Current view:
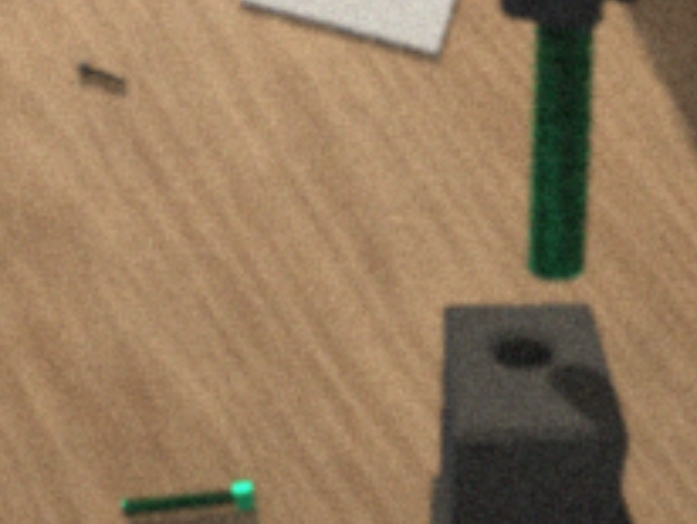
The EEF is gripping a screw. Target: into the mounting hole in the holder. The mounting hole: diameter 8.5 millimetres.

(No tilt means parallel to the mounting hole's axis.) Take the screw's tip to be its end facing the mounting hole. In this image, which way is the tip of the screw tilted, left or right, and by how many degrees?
Right, 2 degrees

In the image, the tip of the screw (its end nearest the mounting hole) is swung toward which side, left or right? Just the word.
right

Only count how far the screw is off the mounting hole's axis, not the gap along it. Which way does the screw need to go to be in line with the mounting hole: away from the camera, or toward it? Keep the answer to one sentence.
It needs to go away from the camera.

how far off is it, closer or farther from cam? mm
closer, 1.5 mm

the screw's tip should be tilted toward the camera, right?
no

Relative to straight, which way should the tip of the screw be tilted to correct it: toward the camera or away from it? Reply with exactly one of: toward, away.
away

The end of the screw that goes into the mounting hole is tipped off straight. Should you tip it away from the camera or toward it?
away

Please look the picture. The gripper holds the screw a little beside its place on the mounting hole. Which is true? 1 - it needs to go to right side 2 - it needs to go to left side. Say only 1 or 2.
2

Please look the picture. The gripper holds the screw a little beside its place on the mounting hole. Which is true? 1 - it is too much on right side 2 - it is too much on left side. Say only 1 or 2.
1
